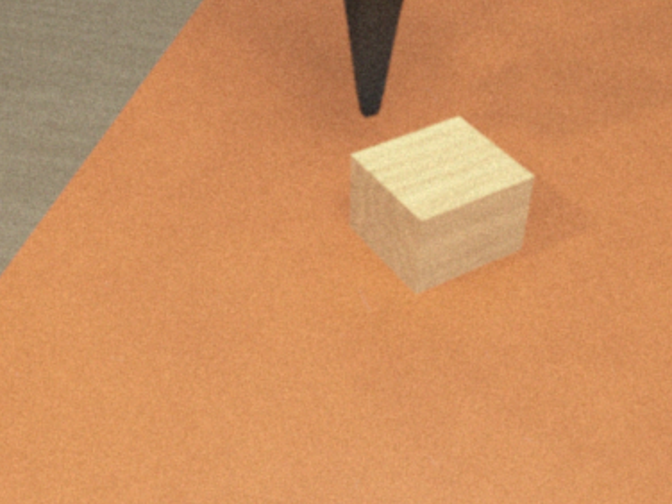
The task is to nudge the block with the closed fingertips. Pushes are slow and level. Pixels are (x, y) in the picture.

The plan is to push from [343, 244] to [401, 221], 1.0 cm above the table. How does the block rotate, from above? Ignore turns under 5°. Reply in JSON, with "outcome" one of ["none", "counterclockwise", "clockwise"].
{"outcome": "clockwise"}
